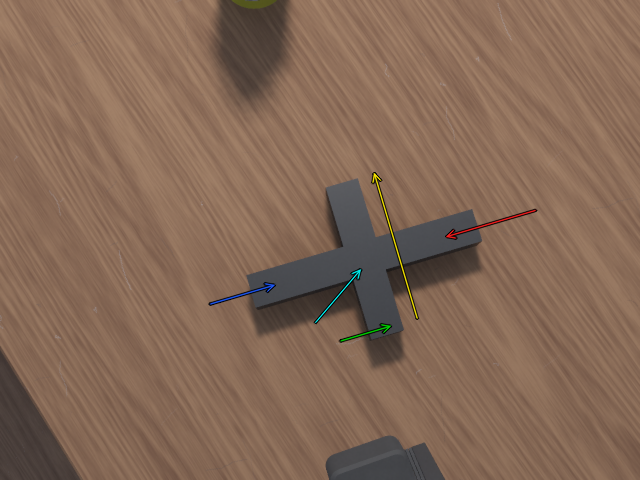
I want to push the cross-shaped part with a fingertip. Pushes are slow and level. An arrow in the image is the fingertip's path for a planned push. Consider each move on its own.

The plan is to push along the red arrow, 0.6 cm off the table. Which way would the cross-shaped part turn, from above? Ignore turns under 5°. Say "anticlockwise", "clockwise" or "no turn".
no turn

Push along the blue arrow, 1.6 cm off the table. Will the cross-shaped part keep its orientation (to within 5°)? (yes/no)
yes
